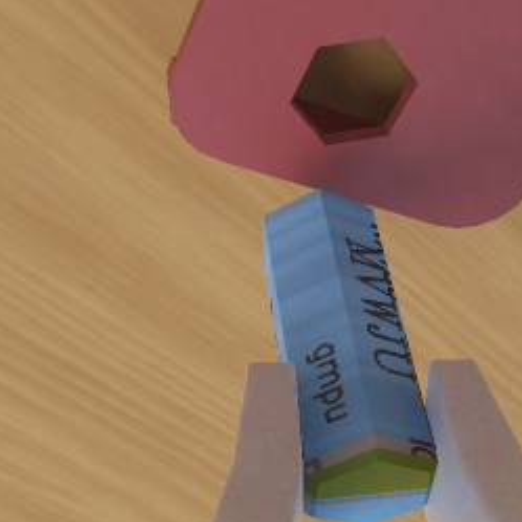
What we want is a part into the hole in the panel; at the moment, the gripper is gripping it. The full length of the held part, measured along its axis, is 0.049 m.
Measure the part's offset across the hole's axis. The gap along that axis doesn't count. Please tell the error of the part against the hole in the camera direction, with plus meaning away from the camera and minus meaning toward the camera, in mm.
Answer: +15 mm

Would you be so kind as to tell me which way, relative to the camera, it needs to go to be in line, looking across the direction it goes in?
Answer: Toward the camera

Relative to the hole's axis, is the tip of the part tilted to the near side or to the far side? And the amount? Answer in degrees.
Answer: Near side, 6 degrees

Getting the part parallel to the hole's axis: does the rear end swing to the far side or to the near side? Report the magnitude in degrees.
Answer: Near side, 6 degrees
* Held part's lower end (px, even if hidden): (315, 229)
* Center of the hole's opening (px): (354, 93)
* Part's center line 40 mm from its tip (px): (359, 437)
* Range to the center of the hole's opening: 16.7 cm
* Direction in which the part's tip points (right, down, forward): [-0.13, -0.78, 0.61]
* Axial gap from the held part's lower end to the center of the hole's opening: 0.011 m
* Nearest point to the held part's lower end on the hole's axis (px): (367, 134)
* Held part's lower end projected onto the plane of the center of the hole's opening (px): (305, 186)
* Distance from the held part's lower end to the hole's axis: 0.019 m
